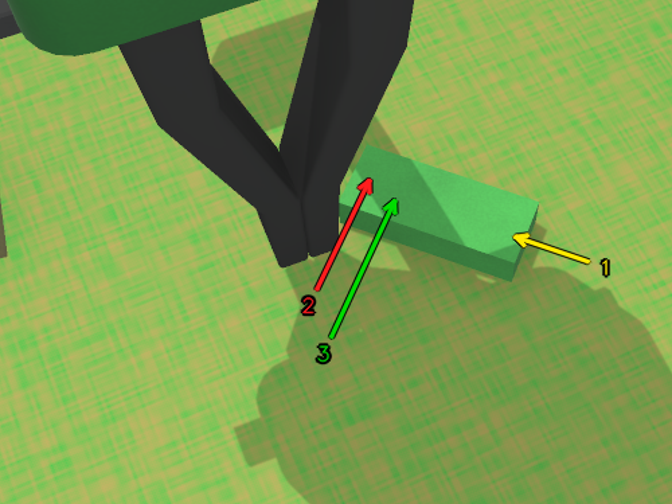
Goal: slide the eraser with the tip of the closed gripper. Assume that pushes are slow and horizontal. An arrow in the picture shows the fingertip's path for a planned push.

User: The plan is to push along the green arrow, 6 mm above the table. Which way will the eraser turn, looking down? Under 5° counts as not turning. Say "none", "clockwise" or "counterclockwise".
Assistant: clockwise
